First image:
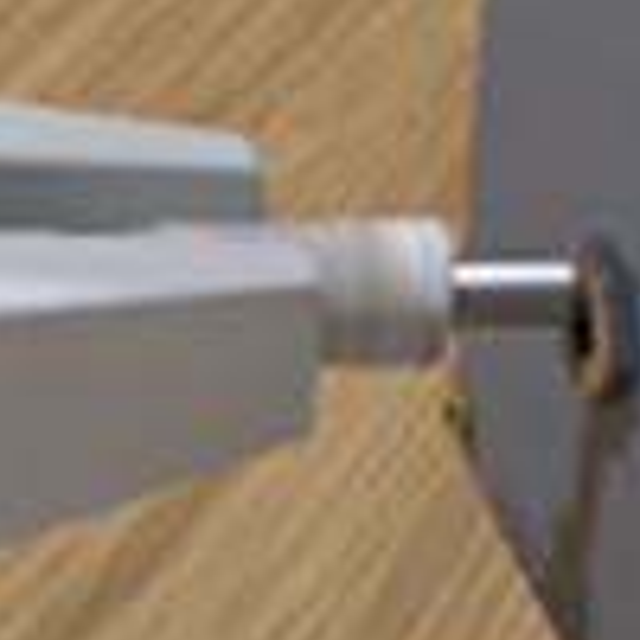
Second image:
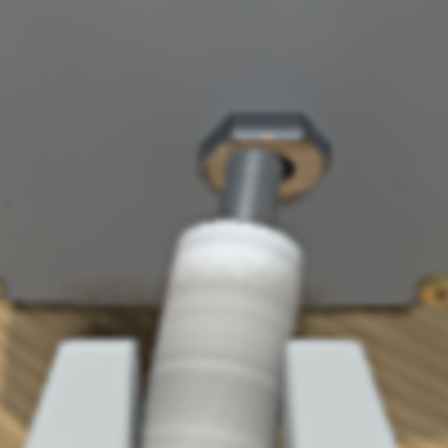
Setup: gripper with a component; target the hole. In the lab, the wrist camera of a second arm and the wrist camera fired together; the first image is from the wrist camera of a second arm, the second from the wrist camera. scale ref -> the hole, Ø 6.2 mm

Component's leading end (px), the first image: (576, 291)
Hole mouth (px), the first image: (582, 325)
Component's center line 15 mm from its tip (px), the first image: (390, 294)
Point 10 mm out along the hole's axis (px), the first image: (462, 336)
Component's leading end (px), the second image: (256, 158)
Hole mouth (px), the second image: (265, 169)
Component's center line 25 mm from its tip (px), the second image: (216, 391)
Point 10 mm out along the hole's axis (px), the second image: (267, 256)
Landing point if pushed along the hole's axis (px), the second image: (256, 154)
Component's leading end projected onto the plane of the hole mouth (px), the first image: (581, 291)

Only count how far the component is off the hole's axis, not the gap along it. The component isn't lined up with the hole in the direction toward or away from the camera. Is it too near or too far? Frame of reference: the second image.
Too near

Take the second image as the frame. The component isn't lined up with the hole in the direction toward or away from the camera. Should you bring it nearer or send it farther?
Farther

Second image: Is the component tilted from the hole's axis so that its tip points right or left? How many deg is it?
Right, 9 deg
